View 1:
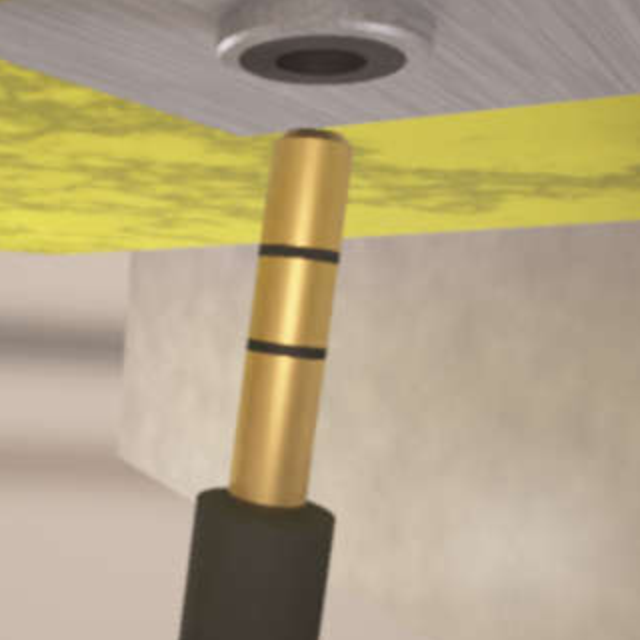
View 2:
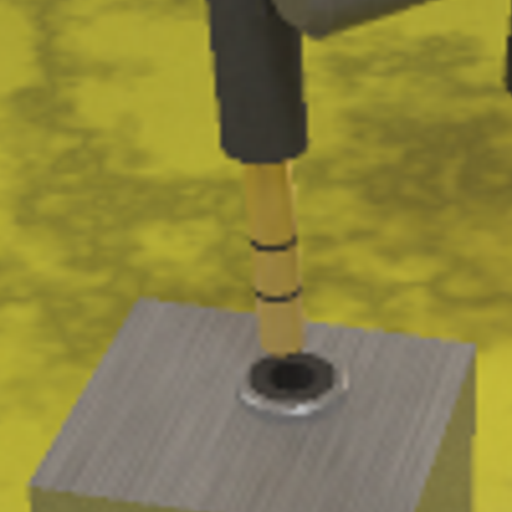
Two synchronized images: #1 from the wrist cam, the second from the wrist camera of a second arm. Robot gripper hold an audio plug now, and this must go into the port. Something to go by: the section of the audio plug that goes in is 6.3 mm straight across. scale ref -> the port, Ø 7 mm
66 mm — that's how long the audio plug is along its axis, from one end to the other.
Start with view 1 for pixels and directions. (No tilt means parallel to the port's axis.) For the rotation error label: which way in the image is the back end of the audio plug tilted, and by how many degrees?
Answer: Left, 3°
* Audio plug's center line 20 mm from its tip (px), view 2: (271, 216)
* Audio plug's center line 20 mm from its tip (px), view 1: (281, 385)
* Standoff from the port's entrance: 5 mm

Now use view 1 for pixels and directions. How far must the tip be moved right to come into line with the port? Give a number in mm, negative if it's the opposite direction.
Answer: 0
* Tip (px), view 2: (283, 348)
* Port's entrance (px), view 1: (320, 62)
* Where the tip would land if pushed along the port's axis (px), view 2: (285, 380)
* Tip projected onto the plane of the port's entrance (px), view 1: (319, 67)
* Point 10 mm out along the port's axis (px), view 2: (289, 315)
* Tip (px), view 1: (314, 134)
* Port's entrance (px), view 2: (292, 376)

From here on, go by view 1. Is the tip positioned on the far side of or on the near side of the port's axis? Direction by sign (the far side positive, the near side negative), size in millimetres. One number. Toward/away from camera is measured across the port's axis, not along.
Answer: +1

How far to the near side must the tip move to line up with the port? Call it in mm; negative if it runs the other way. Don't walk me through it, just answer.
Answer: +1
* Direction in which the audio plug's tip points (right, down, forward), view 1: [0.12, -0.99, -0.07]

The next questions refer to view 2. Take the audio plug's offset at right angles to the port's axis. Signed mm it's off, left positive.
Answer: 1 mm
